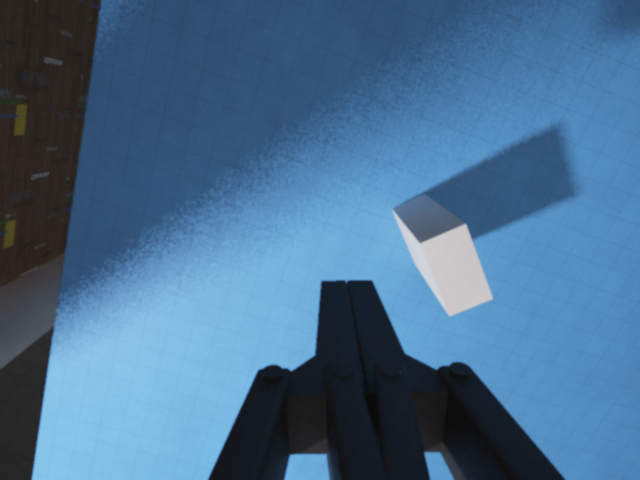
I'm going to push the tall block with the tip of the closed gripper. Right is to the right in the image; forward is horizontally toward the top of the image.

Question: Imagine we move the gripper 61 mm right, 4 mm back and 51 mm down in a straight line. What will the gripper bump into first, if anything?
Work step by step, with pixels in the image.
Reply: Path of the gripper's tip: (346, 301) to (463, 260)
Height above the table: 172 mm to 121 mm
Nothing is in the way.
Answer: Nothing
